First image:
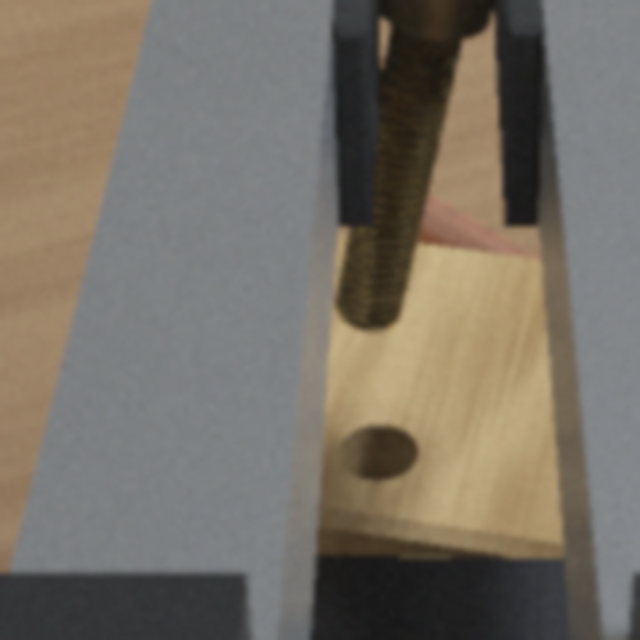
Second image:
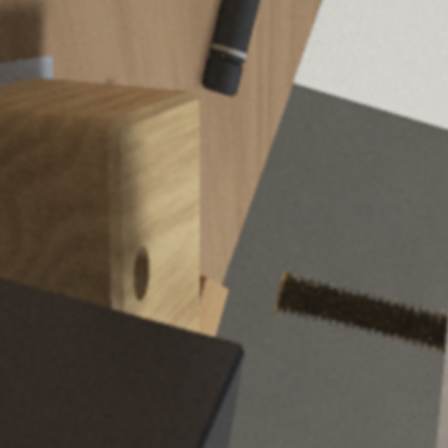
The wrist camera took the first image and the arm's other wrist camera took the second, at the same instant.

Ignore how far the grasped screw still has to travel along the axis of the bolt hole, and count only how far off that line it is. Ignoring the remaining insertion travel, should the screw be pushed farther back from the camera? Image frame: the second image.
Yes.

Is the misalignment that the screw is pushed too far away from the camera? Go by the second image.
No

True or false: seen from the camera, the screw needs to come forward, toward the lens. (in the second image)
False

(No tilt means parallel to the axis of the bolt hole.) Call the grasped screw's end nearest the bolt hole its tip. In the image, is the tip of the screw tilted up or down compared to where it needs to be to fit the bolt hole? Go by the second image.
up

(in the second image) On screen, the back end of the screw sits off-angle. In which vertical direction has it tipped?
Down

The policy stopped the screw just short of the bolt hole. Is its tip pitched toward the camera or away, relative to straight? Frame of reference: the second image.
Its tip is pitched toward the camera.

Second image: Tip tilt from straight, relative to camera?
5° toward the camera.

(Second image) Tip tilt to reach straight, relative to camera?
5° away from the camera.

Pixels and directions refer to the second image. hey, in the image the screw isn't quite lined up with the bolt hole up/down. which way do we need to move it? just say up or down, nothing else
up

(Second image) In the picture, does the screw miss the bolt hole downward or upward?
It misses downward in the picture.

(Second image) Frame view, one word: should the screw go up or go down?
up
